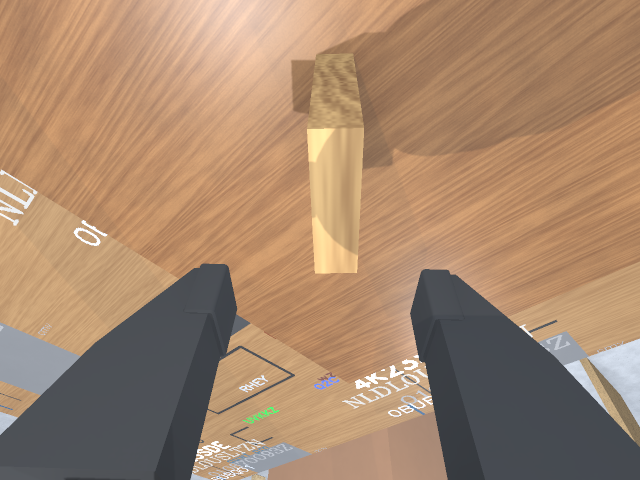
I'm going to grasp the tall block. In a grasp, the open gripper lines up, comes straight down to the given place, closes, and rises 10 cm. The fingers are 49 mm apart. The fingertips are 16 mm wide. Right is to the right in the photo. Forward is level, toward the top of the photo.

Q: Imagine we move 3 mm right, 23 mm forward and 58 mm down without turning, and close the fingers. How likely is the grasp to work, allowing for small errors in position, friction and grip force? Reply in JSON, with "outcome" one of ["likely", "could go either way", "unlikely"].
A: {"outcome": "likely"}
